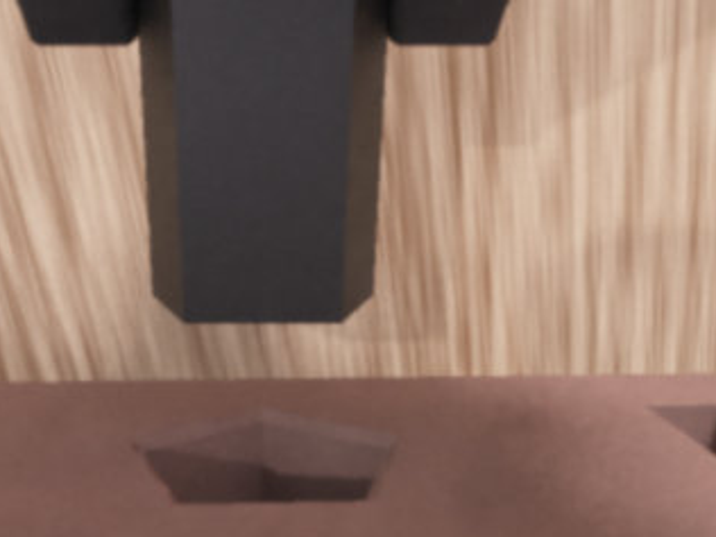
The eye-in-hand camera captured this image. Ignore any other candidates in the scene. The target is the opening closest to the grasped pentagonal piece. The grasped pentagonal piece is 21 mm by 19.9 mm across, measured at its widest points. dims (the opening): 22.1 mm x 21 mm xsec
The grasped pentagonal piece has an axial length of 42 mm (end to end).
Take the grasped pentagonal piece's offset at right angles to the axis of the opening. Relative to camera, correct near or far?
Near

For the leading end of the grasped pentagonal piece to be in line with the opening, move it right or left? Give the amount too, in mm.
right, 0.4 mm
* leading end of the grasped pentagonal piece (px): (262, 302)
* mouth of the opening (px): (267, 454)
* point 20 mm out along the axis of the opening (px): (268, 204)
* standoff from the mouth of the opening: 10.7 mm
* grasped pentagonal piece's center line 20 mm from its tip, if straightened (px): (262, 51)
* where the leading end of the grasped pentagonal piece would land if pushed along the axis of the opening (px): (262, 414)
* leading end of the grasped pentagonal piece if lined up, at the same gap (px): (267, 328)
